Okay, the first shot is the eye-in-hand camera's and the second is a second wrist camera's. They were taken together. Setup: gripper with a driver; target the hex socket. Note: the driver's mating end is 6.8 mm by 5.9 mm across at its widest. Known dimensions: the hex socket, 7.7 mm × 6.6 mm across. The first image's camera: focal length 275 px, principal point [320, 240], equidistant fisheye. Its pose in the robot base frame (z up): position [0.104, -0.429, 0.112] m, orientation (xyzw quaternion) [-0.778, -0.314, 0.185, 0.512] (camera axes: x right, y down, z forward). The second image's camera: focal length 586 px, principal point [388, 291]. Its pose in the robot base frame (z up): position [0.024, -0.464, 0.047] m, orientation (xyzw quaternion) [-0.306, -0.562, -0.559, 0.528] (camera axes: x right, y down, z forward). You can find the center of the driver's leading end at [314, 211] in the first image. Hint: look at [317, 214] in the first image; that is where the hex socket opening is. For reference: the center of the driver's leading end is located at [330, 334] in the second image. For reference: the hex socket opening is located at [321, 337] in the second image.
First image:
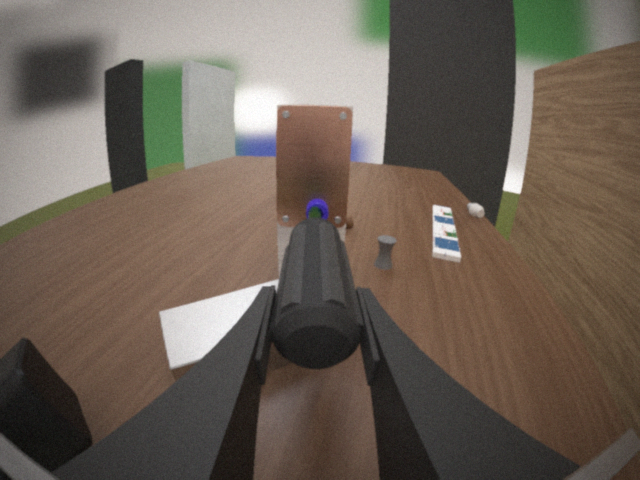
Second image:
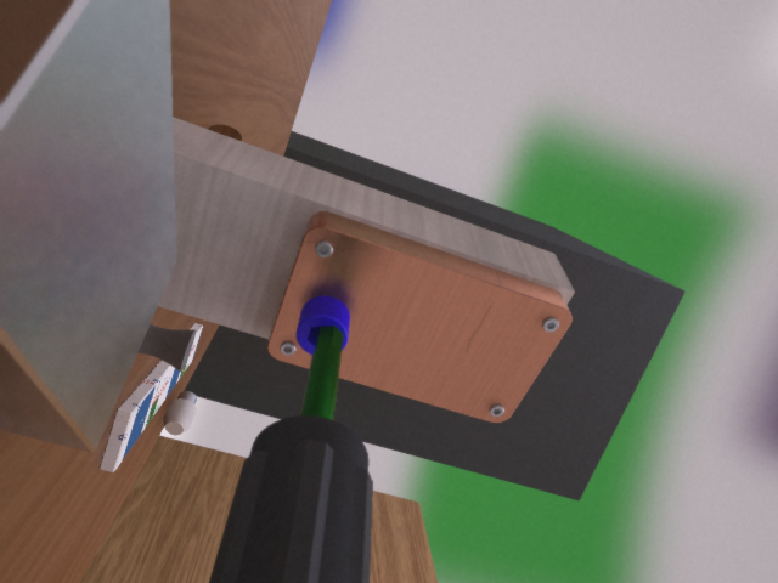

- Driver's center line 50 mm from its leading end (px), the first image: [315, 250]
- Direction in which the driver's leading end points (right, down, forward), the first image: [-0.02, -0.41, 0.91]
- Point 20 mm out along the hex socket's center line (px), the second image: [312, 389]
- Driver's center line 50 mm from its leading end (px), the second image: [303, 498]
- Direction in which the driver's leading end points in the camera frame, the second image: [0.01, -0.51, 0.86]
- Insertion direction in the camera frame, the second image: [0.00, -0.51, 0.86]
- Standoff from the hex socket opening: 0.2 mm
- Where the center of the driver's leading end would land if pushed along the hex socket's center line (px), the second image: [330, 334]
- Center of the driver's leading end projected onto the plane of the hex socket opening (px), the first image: [314, 211]

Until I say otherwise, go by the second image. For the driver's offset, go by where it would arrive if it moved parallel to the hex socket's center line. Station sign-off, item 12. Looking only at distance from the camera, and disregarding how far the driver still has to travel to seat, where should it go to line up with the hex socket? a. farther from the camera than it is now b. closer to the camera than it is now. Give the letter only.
a

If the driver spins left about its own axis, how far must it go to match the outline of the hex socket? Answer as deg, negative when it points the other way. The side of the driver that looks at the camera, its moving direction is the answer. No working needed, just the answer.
0

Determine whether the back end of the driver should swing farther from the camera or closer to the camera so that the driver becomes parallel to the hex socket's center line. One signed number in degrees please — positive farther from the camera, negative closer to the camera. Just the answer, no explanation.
0

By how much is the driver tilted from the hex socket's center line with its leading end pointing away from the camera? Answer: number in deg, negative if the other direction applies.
0

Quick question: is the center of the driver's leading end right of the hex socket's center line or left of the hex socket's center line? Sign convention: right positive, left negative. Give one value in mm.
2.0
